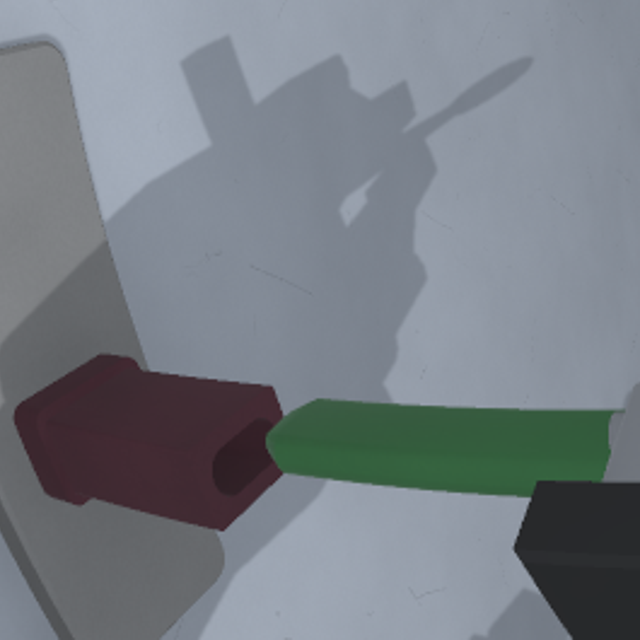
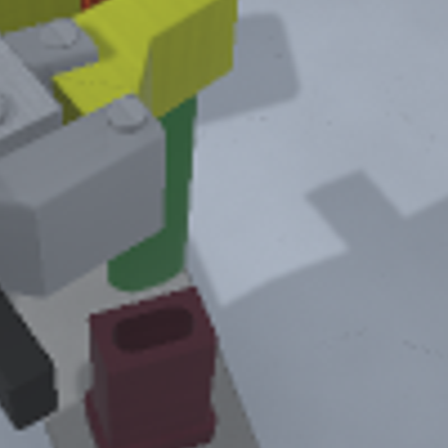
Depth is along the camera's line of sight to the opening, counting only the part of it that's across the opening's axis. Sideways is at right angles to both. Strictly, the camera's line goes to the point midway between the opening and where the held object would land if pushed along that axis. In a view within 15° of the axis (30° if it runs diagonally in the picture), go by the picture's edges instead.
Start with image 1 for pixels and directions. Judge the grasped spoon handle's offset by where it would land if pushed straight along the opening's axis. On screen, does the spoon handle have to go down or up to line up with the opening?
Down
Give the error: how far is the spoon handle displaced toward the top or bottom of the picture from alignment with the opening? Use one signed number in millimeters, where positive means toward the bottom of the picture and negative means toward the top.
-4 mm
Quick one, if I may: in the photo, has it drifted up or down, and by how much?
Up, 4 mm
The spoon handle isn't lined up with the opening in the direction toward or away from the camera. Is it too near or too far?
Too near
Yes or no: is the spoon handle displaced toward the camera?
Yes
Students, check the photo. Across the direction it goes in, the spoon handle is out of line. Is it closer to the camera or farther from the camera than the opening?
Closer
